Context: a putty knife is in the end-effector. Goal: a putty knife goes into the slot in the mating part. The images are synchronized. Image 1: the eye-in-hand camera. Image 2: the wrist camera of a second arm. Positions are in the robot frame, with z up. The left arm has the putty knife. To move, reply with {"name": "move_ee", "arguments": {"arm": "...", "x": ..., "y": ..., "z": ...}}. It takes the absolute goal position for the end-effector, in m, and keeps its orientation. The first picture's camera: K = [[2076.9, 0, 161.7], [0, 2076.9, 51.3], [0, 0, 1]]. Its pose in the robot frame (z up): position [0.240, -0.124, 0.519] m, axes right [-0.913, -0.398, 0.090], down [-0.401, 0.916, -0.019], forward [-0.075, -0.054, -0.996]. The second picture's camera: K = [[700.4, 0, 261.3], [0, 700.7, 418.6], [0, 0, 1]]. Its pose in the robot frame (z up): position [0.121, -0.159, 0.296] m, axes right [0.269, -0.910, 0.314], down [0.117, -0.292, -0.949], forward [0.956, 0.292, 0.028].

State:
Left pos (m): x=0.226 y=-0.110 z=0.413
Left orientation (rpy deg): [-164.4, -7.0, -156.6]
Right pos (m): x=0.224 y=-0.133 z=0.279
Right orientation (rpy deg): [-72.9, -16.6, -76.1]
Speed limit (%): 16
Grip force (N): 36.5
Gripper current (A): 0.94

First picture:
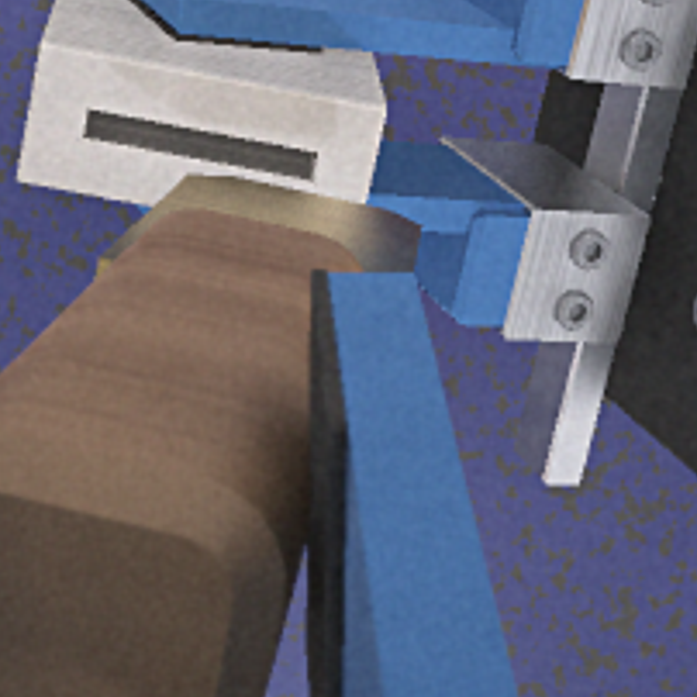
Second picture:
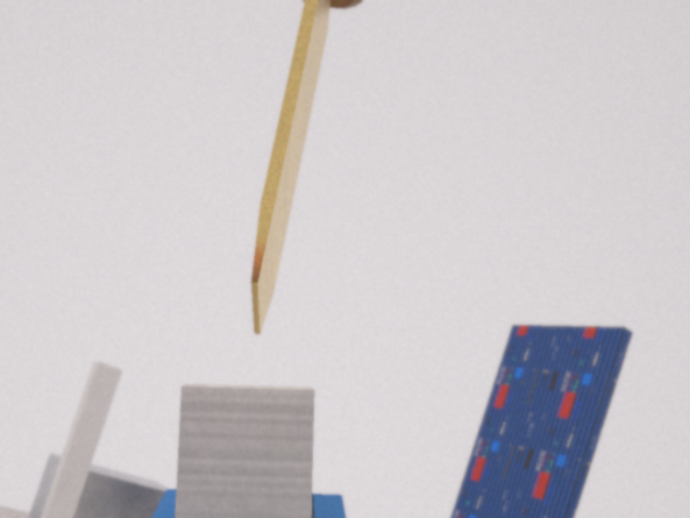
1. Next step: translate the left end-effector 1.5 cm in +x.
{"name": "move_ee", "arguments": {"arm": "left", "x": 0.241, "y": -0.110, "z": 0.413}}
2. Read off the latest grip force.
36.5 N
